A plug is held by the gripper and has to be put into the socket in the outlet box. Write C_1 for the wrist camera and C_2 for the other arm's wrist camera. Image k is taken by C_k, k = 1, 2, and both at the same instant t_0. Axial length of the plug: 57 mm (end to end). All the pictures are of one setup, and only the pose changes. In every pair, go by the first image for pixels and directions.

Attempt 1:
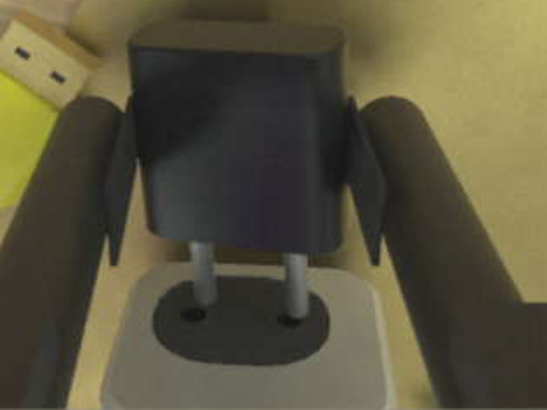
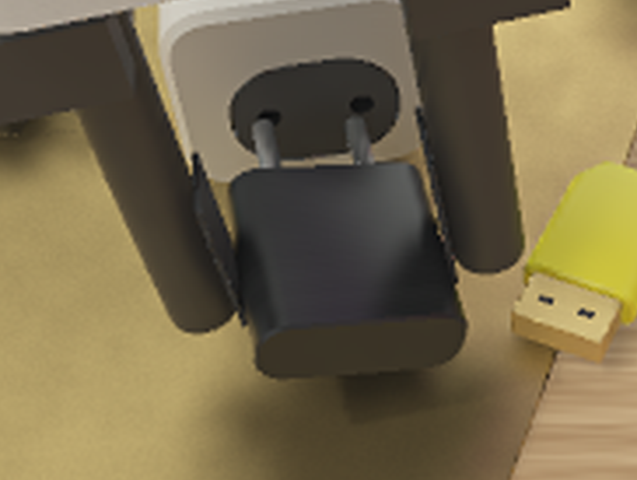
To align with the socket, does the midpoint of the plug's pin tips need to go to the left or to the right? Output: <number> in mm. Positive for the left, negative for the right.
+2

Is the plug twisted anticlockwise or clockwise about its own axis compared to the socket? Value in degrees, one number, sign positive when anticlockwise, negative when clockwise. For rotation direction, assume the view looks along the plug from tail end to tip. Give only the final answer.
-13

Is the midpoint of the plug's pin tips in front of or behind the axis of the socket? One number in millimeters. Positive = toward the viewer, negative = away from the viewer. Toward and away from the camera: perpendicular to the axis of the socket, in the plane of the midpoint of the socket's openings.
-2
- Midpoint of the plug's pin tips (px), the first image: [250, 306]
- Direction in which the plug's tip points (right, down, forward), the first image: [0.06, 0.92, 0.38]

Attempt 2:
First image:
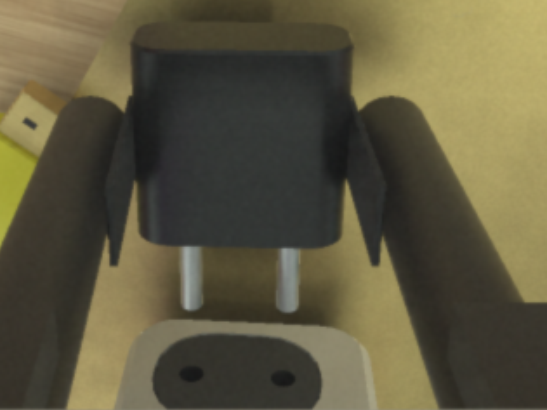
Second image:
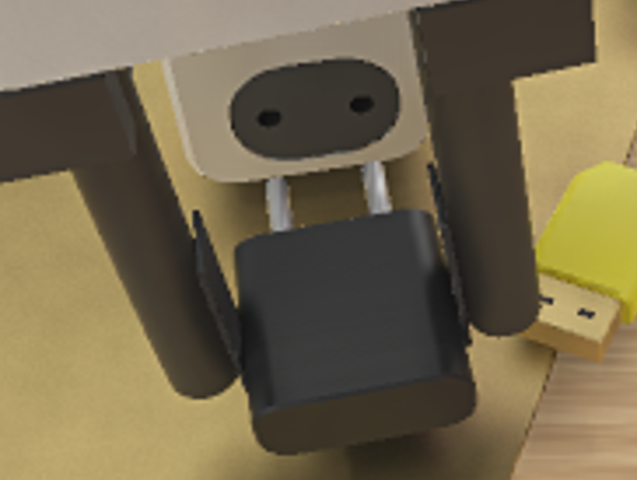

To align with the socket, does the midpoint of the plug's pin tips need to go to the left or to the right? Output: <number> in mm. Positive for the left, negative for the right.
0

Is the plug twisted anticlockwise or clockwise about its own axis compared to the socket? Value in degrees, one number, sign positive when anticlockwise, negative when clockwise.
+2

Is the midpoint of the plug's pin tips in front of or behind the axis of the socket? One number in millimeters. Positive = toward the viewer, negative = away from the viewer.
0
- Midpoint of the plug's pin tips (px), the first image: [239, 306]
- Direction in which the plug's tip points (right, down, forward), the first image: [0.00, 0.92, 0.38]

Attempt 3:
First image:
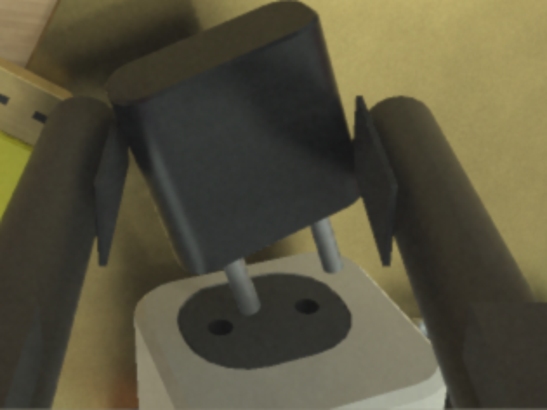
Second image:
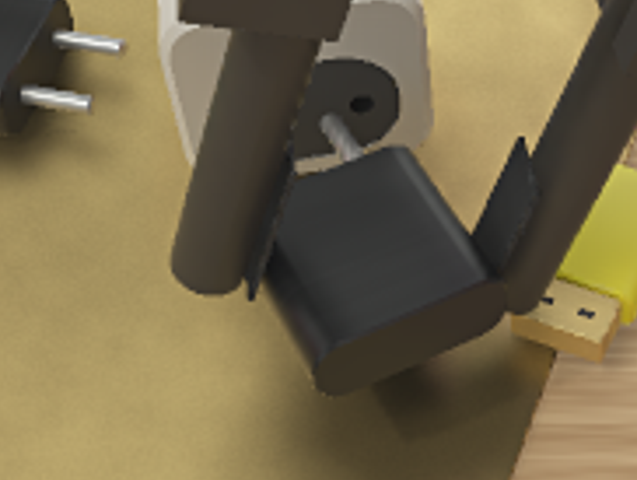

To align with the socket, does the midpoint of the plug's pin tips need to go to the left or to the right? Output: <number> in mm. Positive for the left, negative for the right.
+6

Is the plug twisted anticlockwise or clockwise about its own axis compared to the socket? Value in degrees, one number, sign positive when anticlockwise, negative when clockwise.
-2

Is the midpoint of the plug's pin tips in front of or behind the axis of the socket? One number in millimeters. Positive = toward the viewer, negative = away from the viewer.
-4
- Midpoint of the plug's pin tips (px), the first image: [292, 288]
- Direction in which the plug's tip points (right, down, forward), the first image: [0.29, 0.84, 0.47]
